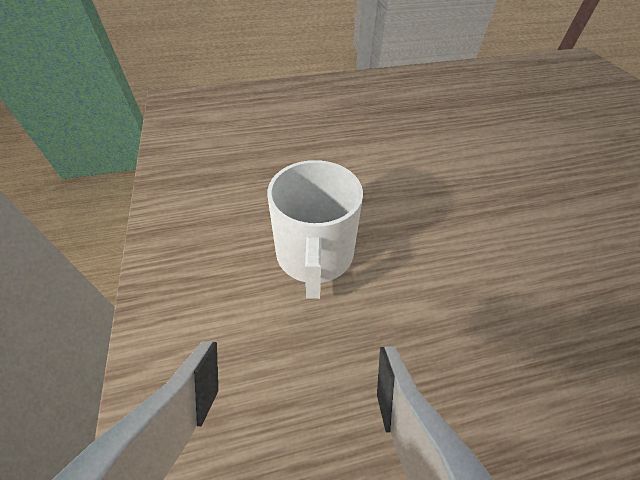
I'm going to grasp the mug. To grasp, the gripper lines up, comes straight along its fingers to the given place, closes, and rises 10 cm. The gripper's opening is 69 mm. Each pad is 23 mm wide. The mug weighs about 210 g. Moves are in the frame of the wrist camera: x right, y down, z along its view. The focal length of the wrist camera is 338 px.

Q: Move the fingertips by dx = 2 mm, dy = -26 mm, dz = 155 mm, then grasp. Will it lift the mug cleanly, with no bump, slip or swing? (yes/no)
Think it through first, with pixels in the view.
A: Open fingertips: (272, 272) and (350, 274)
Their height above the table: 27 mm
Way in: clear.
The fingers overlap it by 37 mm from their tips.
Width at the pads: 11 mm
Once gripped, the pads press on it head-on.
Weight: about 210 g
Center of mass: (314, 232)
The pads can hold that.
Answer: yes
